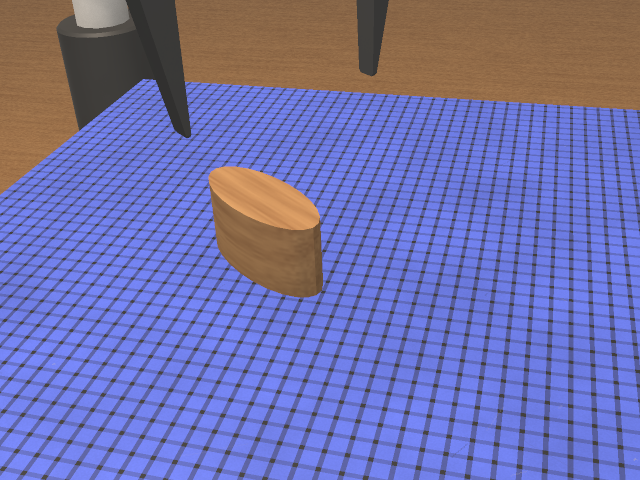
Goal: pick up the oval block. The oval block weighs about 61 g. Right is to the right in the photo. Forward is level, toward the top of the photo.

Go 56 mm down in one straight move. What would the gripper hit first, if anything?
Nothing
